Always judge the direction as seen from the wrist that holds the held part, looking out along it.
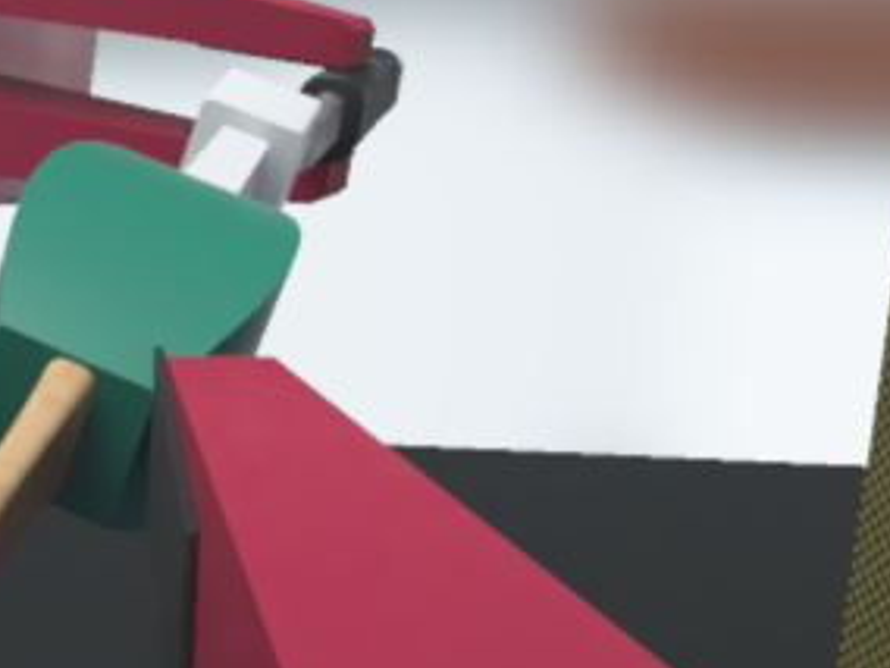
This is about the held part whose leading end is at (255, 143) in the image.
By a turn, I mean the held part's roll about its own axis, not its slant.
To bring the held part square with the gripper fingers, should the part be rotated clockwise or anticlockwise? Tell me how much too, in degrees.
Anticlockwise, 15 degrees
